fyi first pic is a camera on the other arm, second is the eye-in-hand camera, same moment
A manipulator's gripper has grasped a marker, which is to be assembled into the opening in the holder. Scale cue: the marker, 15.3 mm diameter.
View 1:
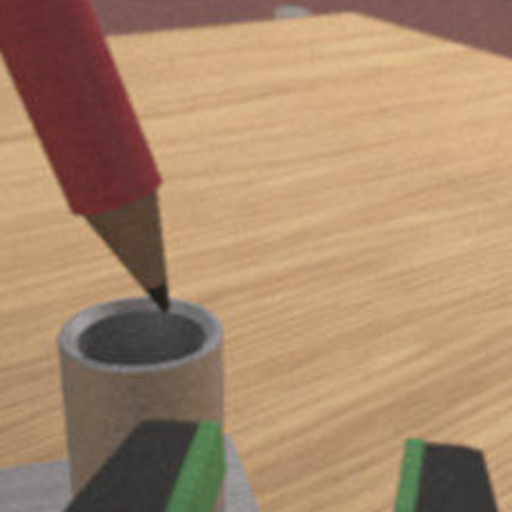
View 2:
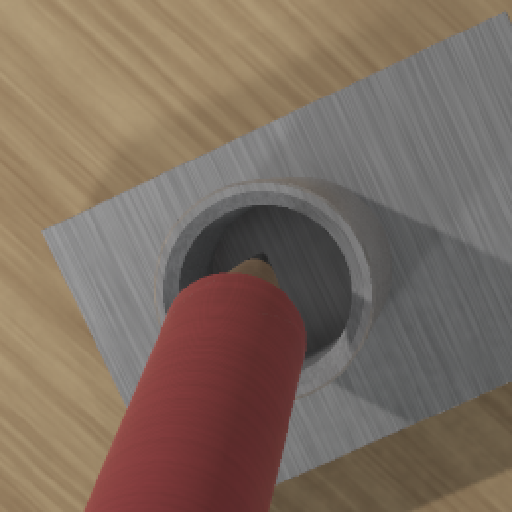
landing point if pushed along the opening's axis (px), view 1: [167, 333]

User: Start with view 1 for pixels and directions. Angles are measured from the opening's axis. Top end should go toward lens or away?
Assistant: toward
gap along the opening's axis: 4.6 mm
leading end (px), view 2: [261, 259]
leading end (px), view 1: [166, 310]
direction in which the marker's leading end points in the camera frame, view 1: [0.26, 0.88, 0.40]
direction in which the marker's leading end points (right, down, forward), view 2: [0.07, -0.50, 0.86]
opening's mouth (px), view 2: [263, 293]
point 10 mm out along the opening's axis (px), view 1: [139, 278]
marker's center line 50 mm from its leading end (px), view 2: [189, 478]
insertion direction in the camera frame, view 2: [0.07, -0.18, 0.98]
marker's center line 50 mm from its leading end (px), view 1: [43, 22]
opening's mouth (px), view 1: [142, 330]
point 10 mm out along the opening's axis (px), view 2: [252, 300]
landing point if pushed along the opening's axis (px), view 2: [266, 256]

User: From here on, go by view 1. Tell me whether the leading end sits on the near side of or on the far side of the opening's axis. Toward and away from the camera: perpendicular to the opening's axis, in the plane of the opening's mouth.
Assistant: near side

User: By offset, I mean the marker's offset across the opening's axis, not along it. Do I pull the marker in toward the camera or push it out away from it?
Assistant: Push it out away from the camera, 1.7 mm.

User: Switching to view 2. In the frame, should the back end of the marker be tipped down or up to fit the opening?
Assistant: up

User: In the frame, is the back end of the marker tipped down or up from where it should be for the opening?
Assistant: down
